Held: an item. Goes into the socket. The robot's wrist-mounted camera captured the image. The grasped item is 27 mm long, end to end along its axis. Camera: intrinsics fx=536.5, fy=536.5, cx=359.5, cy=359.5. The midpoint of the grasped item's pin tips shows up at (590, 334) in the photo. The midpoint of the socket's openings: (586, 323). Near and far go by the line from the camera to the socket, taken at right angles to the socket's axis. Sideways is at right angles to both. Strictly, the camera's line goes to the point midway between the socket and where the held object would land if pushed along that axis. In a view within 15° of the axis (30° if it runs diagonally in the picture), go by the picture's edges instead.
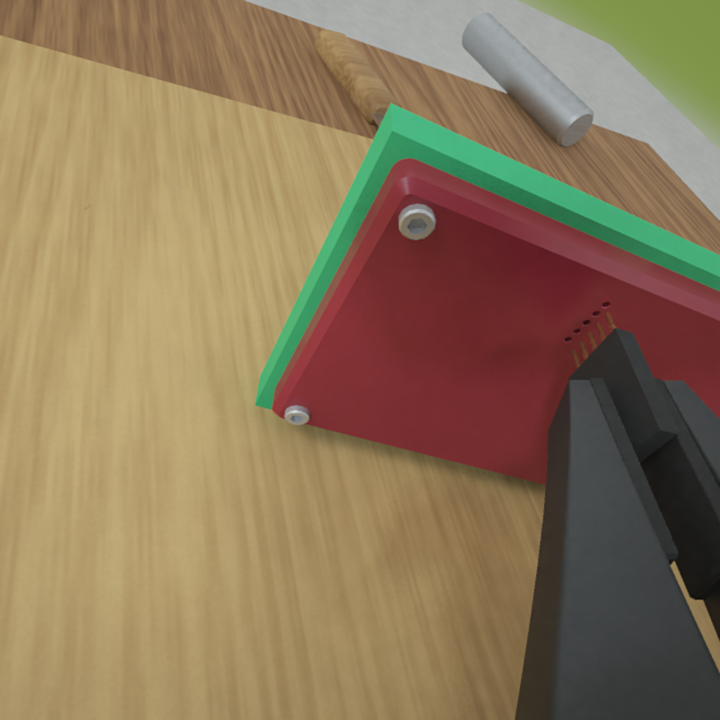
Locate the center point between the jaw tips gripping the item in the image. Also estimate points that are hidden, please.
(610, 403)

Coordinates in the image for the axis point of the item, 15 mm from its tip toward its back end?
(614, 396)

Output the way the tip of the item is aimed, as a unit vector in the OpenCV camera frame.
[0.03, -0.72, 0.69]

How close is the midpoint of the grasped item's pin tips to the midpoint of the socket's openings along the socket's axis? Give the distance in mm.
2.0 mm

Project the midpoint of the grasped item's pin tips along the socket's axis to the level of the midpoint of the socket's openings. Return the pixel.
(587, 326)

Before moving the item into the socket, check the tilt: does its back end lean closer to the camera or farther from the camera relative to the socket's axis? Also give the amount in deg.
3° closer

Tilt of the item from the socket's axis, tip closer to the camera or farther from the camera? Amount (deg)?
3° farther

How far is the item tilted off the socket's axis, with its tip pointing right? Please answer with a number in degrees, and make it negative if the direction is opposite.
-1

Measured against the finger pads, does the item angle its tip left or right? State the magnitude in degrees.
1° right

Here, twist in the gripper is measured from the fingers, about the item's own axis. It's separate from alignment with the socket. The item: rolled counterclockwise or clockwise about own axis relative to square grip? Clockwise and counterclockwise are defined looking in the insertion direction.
Clockwise

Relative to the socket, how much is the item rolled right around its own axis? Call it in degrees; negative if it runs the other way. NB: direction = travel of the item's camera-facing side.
-6

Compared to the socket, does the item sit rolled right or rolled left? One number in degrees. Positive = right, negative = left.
-6
